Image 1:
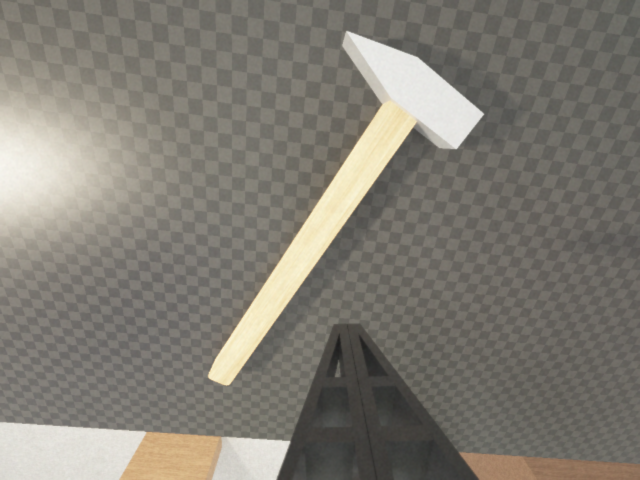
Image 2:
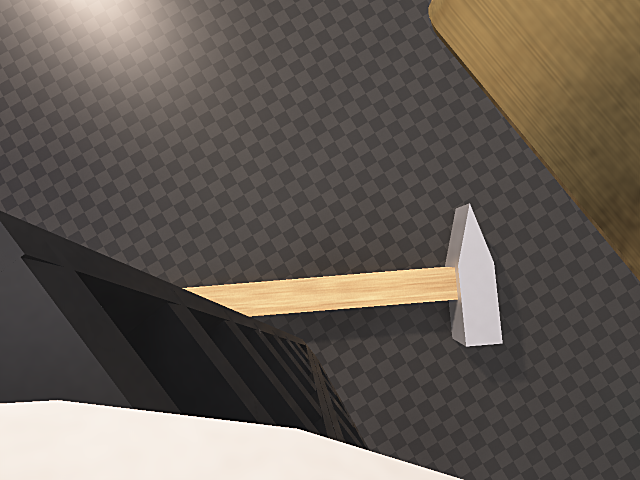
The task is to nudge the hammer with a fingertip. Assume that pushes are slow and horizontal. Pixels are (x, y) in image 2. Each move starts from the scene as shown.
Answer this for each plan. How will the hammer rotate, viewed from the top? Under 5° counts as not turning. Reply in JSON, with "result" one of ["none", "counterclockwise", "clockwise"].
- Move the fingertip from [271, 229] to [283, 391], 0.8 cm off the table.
{"result": "counterclockwise"}
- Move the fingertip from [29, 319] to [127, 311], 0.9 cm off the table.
{"result": "none"}
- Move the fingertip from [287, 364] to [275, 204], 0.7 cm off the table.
{"result": "clockwise"}
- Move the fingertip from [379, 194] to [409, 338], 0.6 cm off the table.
{"result": "counterclockwise"}
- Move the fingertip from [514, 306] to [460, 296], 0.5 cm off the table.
{"result": "none"}
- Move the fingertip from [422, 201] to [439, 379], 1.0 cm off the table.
{"result": "counterclockwise"}
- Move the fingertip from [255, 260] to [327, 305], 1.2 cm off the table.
{"result": "counterclockwise"}
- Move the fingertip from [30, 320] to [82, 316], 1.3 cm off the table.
{"result": "none"}
